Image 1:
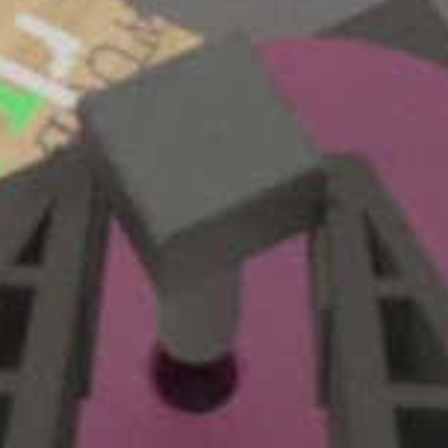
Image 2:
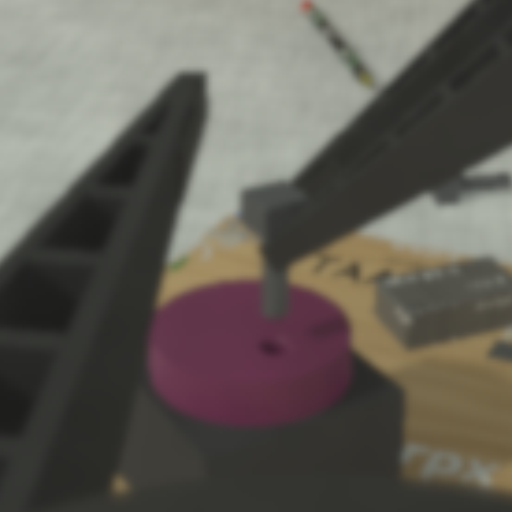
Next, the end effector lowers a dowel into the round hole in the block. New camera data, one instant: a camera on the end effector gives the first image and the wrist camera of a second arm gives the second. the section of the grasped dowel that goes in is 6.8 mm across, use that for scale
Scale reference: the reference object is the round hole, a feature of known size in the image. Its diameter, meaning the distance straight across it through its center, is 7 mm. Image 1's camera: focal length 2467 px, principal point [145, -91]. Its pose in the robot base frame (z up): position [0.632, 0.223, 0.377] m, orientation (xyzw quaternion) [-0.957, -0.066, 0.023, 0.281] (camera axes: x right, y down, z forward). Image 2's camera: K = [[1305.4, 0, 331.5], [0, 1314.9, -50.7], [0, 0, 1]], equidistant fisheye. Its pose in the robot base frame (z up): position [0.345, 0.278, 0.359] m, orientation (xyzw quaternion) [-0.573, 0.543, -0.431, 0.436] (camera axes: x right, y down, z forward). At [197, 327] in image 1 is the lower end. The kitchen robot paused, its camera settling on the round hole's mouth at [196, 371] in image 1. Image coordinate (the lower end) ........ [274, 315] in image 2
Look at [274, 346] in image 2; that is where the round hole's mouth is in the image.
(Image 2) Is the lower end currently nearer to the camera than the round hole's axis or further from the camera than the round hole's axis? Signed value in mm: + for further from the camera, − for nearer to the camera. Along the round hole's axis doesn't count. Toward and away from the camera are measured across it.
0.0
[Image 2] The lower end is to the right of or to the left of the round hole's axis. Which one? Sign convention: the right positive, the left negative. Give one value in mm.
0.0
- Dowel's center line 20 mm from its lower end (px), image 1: [199, 215]
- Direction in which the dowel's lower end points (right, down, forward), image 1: [0.01, 0.54, 0.84]
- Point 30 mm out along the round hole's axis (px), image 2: [275, 239]
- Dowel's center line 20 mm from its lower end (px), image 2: [274, 242]
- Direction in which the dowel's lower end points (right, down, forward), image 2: [-0.02, 0.97, 0.25]
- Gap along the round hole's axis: 9.0 mm
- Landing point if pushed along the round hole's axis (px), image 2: [274, 346]
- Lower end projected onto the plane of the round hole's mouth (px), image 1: [195, 371]
